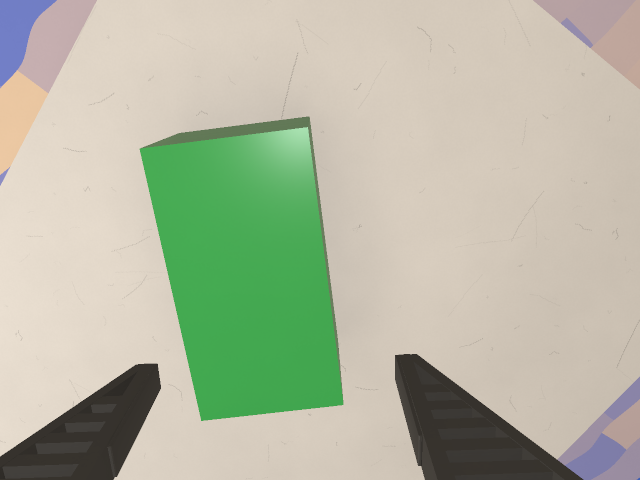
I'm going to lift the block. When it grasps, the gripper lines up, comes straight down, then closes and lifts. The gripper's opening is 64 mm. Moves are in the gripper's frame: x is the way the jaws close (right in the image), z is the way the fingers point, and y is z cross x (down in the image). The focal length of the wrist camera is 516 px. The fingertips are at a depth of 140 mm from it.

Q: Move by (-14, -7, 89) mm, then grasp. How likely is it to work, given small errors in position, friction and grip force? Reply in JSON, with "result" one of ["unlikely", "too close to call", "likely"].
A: {"result": "likely"}
